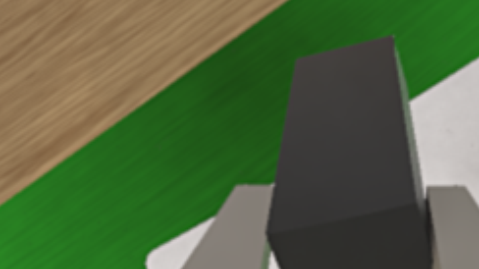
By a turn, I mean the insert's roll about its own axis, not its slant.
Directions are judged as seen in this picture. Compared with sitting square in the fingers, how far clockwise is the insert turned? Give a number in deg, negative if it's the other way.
-15
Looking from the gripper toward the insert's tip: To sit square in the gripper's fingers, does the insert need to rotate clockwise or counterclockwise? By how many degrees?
Clockwise, 15°
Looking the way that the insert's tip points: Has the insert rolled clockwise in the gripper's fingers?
No
